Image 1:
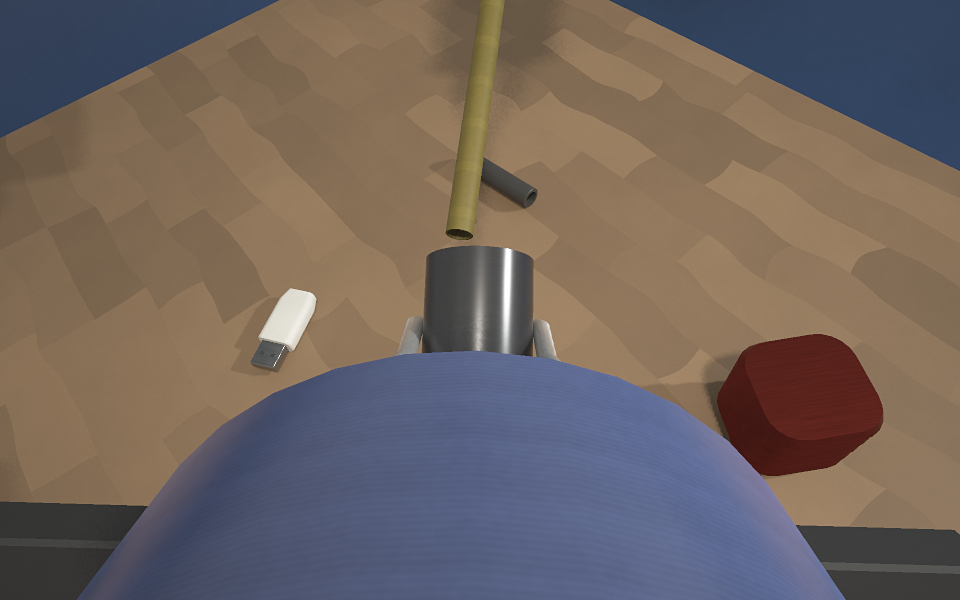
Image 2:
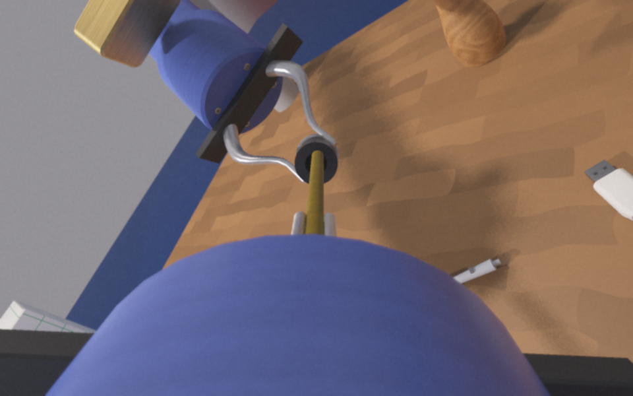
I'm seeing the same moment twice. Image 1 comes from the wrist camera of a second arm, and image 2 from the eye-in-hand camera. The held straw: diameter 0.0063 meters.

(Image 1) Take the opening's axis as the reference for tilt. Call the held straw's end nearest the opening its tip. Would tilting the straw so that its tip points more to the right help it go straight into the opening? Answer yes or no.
yes

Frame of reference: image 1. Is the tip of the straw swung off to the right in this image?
No.

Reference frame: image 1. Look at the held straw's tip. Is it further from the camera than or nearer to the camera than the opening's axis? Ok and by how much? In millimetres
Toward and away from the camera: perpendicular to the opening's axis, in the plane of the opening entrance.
Nearer, 2 mm

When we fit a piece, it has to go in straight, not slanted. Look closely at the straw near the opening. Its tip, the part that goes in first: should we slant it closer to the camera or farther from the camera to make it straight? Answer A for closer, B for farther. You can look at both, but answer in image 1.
B

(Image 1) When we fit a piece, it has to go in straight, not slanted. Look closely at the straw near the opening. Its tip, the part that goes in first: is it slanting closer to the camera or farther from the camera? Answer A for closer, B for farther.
A

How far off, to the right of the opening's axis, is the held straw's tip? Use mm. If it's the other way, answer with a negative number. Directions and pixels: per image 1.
-5

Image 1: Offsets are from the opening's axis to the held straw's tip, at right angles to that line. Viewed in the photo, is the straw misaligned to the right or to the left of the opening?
Left
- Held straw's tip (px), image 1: (459, 234)
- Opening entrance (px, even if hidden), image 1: (479, 261)
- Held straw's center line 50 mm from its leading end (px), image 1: (485, 49)
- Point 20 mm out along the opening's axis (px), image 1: (482, 179)
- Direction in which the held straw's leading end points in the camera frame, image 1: [-0.12, 0.95, -0.28]
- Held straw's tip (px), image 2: (317, 155)
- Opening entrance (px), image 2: (316, 163)
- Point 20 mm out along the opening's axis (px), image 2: (315, 170)
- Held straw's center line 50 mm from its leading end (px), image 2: (316, 187)
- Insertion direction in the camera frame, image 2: [0.02, -0.25, 0.97]
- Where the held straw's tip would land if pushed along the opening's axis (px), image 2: (317, 154)
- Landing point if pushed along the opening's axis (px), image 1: (458, 258)

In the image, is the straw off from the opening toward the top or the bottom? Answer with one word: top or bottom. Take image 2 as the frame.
top

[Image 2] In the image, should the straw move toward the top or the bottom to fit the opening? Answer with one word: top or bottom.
bottom
